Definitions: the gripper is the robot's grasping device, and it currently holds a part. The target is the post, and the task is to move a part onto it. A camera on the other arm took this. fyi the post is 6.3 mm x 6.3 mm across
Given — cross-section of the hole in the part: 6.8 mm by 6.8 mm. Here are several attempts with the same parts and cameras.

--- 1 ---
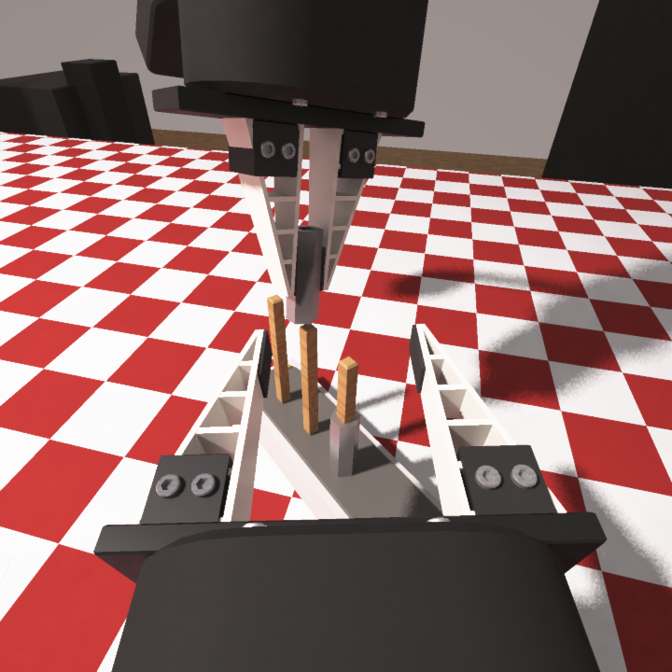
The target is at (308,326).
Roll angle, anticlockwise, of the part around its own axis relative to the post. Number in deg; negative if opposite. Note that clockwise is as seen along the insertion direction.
0

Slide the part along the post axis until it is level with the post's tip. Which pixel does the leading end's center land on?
(302,329)

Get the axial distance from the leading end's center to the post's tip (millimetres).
5.8 mm

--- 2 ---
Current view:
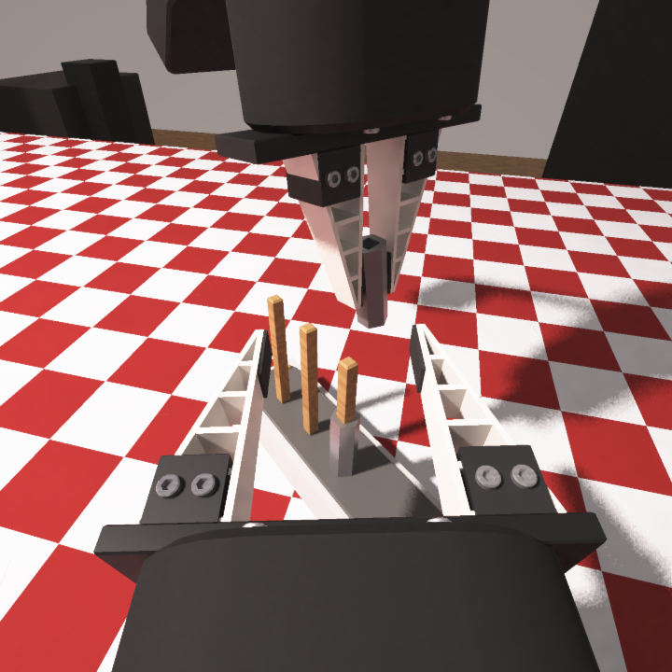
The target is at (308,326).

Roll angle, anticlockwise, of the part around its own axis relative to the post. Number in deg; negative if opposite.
4

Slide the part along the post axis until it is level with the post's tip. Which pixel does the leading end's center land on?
(372,324)

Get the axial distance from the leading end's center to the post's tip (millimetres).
2.9 mm

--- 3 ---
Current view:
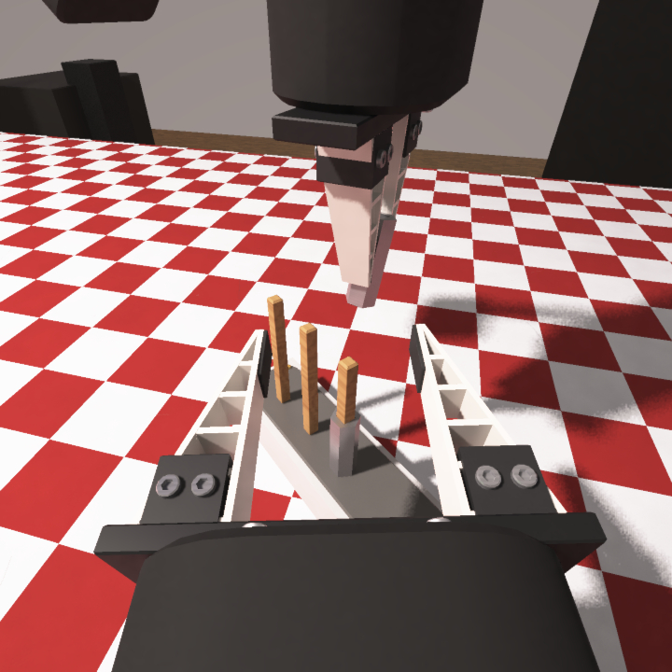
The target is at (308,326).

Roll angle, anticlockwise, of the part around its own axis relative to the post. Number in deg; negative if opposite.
26

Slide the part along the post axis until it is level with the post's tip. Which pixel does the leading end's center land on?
(358,318)

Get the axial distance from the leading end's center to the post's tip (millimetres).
9.7 mm

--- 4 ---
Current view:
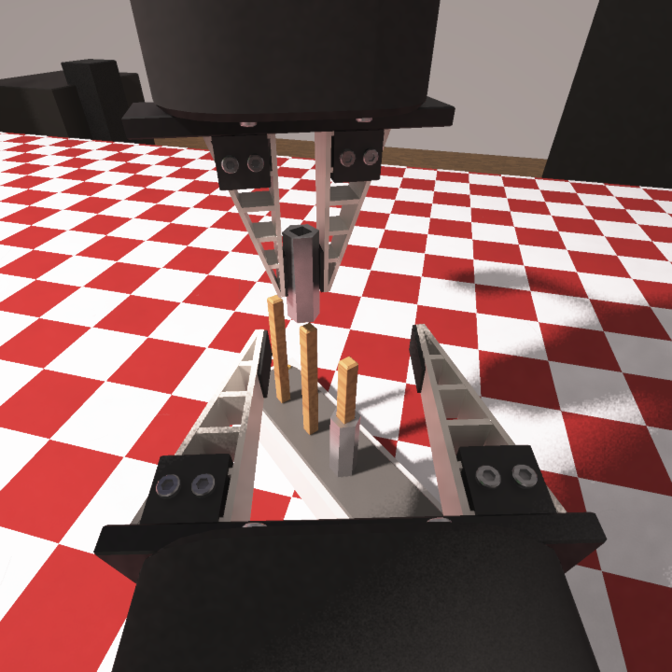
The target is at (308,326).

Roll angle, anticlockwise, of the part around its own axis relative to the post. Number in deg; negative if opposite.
3

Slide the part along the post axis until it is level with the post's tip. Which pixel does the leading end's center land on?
(304,327)

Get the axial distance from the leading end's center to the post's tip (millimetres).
6.9 mm

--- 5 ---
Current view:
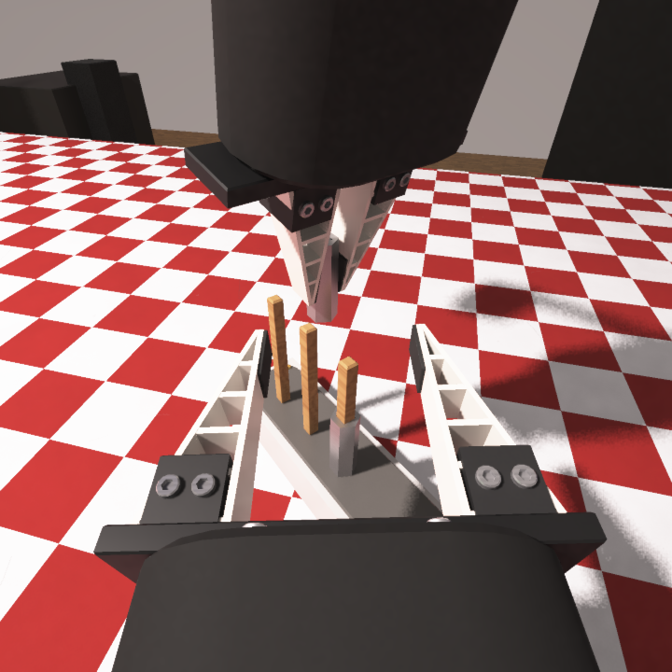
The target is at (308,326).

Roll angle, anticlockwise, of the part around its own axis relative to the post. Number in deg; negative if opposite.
-2

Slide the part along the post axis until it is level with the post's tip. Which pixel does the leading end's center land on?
(322,315)

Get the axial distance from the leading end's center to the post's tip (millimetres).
0.5 mm

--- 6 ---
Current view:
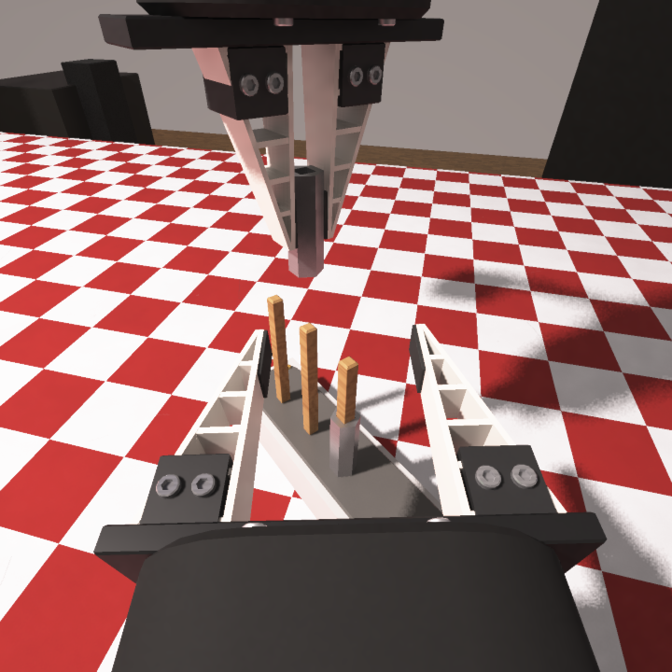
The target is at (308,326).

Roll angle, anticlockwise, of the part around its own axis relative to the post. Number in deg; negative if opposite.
0

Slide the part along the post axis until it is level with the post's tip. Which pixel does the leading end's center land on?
(308,326)

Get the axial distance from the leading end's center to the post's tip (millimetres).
29.4 mm

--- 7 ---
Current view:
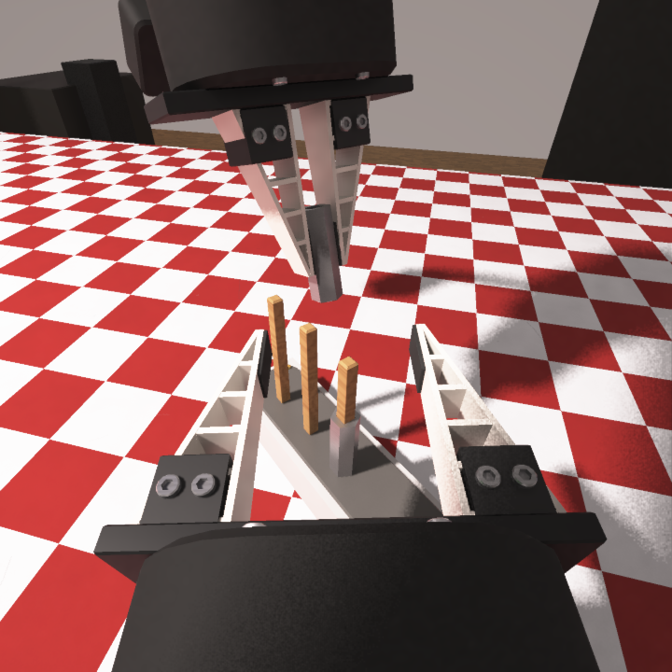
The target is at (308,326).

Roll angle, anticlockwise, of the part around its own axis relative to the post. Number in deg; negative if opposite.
0

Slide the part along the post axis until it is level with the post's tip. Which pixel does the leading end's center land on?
(327,318)

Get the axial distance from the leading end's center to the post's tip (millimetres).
11.9 mm

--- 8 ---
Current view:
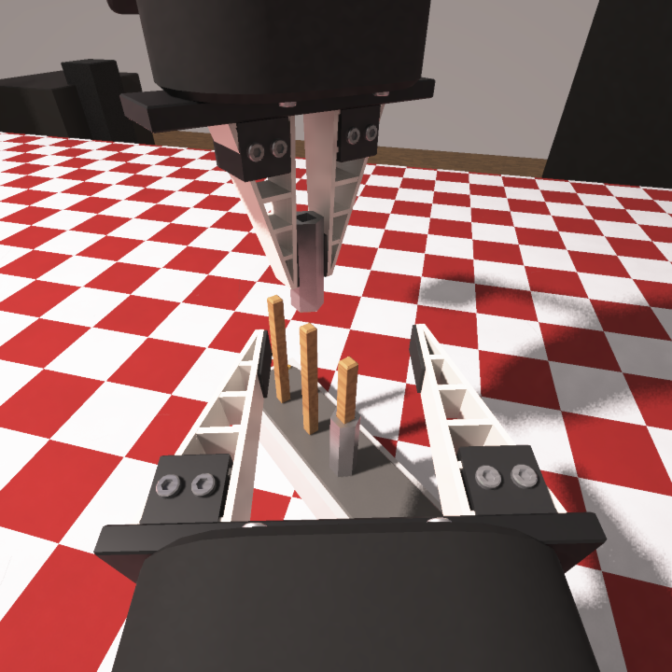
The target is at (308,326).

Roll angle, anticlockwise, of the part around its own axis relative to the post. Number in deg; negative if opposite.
0

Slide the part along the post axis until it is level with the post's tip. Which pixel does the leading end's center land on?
(308,326)

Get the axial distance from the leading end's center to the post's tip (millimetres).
12.3 mm
